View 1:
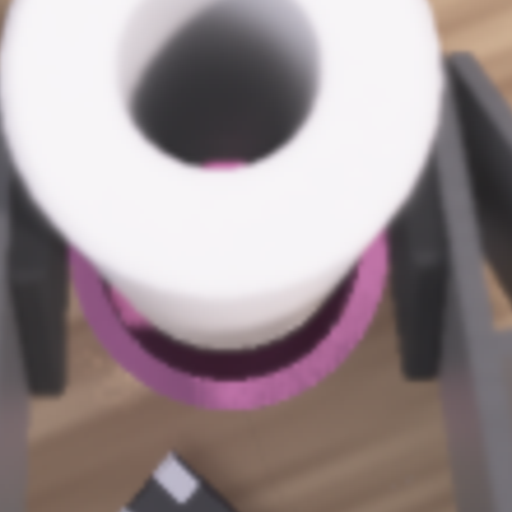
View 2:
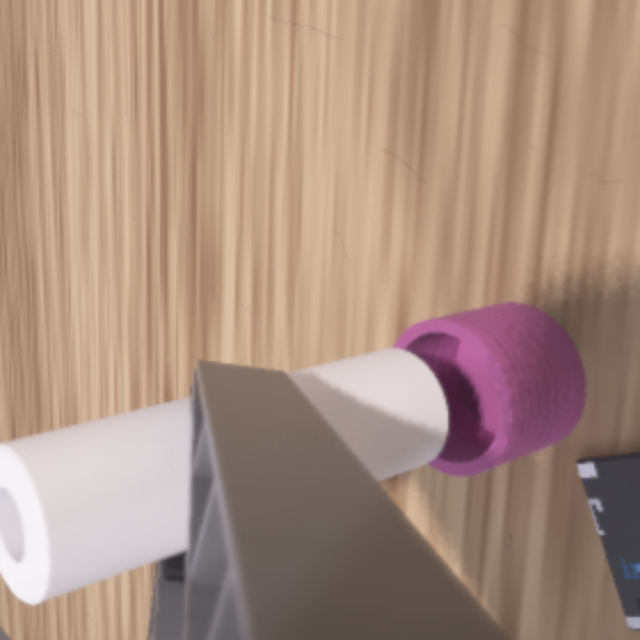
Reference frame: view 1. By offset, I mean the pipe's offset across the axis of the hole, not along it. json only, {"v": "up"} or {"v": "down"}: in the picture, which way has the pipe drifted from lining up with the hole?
{"v": "up"}
